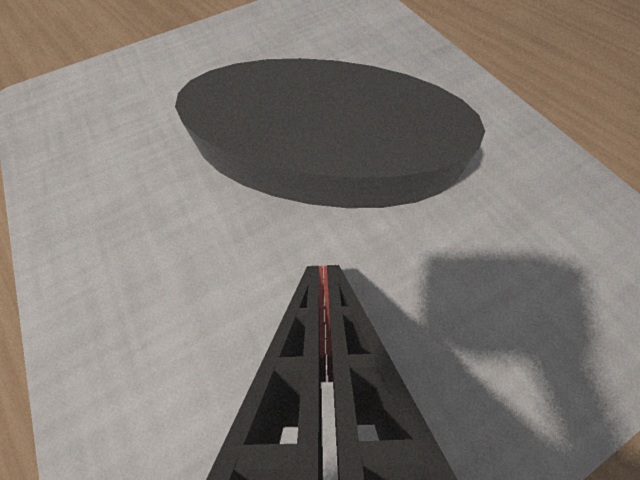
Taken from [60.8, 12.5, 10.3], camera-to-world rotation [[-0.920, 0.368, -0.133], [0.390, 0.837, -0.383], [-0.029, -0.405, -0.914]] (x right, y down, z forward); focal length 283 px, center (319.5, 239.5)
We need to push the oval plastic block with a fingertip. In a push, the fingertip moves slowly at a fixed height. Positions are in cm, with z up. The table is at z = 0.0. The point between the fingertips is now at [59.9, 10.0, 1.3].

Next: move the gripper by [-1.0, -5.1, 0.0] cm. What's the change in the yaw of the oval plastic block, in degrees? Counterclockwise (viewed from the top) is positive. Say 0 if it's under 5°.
-9
